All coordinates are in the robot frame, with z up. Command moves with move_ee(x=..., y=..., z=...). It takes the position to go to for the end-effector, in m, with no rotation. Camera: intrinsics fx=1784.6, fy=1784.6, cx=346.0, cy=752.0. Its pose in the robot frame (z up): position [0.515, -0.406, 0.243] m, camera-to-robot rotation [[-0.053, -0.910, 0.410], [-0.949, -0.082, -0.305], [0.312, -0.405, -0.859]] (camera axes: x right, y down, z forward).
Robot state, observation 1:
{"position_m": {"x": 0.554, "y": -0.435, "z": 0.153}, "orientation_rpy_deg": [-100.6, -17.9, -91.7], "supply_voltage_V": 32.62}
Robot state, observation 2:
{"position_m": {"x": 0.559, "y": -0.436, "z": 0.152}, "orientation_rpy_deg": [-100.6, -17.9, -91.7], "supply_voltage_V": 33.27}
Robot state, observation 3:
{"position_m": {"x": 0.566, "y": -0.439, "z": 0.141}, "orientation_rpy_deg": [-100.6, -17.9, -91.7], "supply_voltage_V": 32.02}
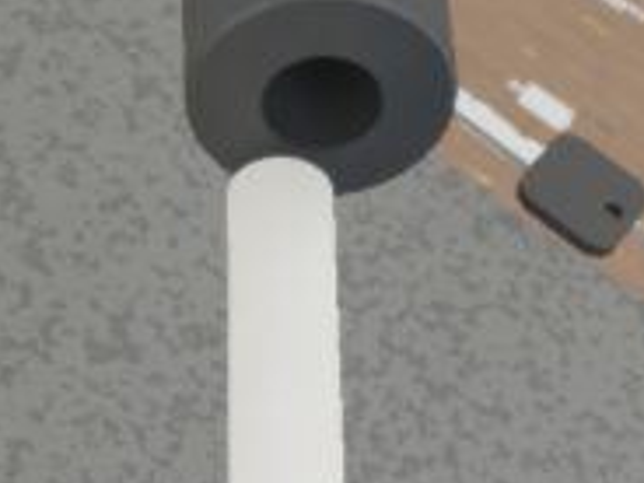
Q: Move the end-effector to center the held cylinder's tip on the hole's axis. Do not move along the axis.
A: move_ee(x=0.566, y=-0.440, z=0.150)

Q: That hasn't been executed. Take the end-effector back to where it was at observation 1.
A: move_ee(x=0.554, y=-0.435, z=0.153)
